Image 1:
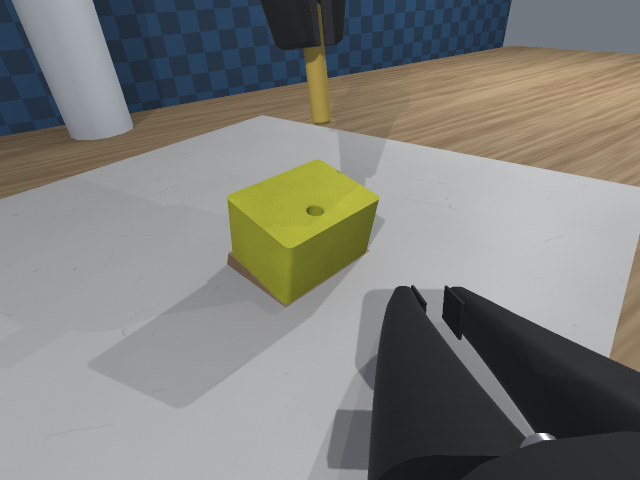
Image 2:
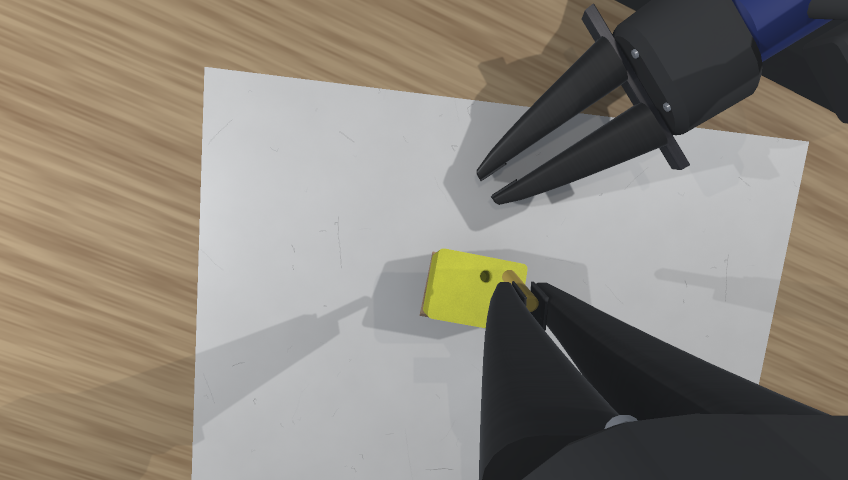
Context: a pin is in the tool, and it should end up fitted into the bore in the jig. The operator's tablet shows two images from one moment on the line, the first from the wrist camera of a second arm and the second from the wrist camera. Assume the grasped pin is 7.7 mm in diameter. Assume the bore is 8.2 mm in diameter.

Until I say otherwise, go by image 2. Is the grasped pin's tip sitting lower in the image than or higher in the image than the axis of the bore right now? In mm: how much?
Lower, 1 mm
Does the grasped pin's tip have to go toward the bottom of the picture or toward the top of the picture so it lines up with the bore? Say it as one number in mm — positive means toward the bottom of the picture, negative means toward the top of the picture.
-1
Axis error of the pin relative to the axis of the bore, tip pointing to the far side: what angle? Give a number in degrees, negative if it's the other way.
+7.1
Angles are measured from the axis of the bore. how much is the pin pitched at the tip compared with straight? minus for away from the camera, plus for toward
-7.1°
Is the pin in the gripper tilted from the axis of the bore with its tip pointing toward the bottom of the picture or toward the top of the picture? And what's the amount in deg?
Up, 18.4°
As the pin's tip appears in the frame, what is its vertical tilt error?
Tip tilted up
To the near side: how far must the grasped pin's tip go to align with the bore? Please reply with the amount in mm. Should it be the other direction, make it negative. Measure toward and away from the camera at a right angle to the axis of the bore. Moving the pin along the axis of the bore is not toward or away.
+1
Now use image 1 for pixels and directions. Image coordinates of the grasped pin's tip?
[322, 123]
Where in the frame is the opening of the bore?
[315, 210]
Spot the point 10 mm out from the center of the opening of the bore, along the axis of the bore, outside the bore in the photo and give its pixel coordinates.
[316, 192]
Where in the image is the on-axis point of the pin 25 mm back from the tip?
[314, 52]
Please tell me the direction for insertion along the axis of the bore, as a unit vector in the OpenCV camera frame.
[-0.10, 0.73, 0.68]
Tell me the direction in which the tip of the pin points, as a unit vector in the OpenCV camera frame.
[0.11, 0.88, 0.46]
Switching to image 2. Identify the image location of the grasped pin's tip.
[508, 276]
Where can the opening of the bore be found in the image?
[486, 276]
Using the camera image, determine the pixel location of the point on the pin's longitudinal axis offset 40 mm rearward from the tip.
[530, 304]
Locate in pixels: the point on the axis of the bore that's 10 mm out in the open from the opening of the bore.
[490, 276]
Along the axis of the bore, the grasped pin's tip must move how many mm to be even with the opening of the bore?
43 mm
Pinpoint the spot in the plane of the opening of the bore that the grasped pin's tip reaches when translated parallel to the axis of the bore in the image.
[487, 277]
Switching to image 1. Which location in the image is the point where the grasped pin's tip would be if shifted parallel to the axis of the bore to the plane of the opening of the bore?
[313, 210]
